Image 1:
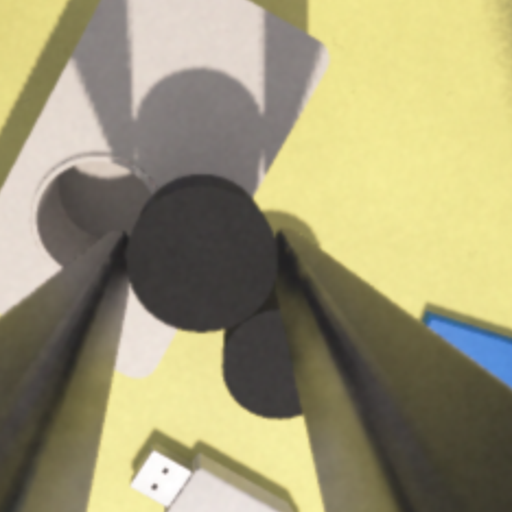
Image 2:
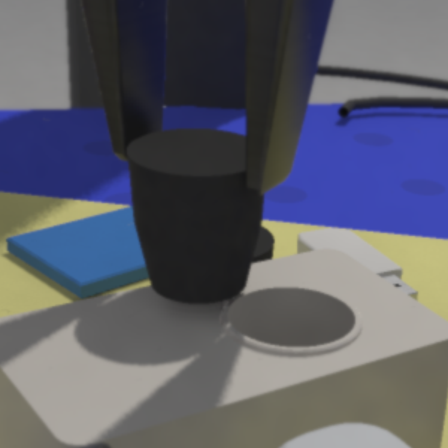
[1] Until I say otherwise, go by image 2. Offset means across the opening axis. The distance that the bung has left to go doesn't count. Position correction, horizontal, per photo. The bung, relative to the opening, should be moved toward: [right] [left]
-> Right

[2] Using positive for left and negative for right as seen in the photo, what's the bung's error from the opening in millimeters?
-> +18.9 mm

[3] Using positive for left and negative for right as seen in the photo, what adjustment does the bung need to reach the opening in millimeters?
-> -18.9 mm

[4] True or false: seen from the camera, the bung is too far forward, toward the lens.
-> False

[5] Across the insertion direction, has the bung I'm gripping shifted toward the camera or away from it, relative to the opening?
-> It has shifted away from the camera.
